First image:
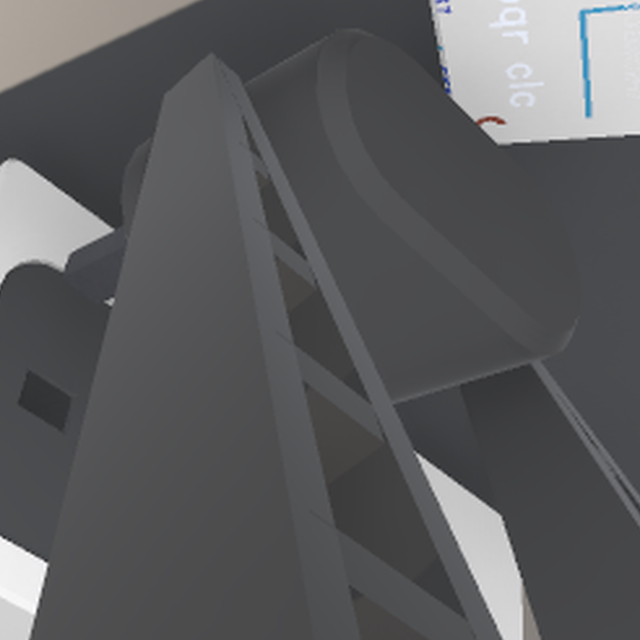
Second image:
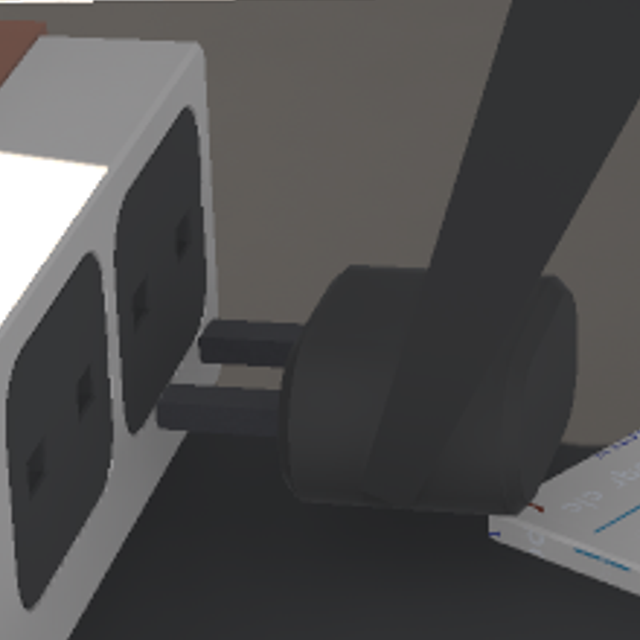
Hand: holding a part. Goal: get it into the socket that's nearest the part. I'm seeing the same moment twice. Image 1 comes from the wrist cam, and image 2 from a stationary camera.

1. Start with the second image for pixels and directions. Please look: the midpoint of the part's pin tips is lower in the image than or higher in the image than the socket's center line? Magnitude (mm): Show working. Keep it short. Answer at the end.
Tip at (182, 372), socket at (162, 269)
Gap along the axis ≈ 1.6 mm
Pushed straight in, it lands at (171, 372)
Its miss has a component of 102.0 px toward the bottom of the picture
Scale that way ≈ 7.32 px/mm
Offset = 102.0 / 7.32 = 13.9 mm
Final answer: lower, 13.9 mm
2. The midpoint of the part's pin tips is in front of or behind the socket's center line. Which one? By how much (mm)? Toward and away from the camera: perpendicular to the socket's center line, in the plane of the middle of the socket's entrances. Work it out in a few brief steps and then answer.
The second image: tip at (182, 372), socket at (162, 269)
The first image: tip at (142, 326), socket at (115, 442)
Let g be the gap along the axis, d the offset away from the second image's camera, and s the offset downward in the second image
s ≈ 13.9 mm
In the second image it looks 3.6 mm out along the axis: 0.97 g + 0.26 d = 3.6
In the first image it looks -12.9 mm across the axis (down is positive): -0.92 d - 0.38 s = -12.9
Solving: g = 1.5 mm, d = 8.3 mm
Final answer: behind, 8.3 mm
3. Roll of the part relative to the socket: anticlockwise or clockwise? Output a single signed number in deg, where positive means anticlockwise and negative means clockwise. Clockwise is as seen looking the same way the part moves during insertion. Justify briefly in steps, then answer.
Across its tip, its midline runs from (181, 359) to (183, 386)
Matched to the socket, that would run from (181, 359) to (183, 385)
So it's rolled about 2° clockwise
Final answer: -2
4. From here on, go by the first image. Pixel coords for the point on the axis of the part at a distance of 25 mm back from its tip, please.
(285, 265)
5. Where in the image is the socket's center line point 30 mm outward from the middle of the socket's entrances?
(299, 376)
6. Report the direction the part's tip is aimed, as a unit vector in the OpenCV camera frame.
[-0.67, 0.39, 0.63]
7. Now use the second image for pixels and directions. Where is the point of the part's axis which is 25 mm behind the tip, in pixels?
(361, 383)
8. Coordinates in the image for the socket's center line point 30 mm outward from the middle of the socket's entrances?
(380, 282)
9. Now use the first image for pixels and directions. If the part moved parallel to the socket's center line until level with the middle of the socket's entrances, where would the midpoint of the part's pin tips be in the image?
(134, 329)
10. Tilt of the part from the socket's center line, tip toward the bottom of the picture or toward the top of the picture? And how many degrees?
up, 1°
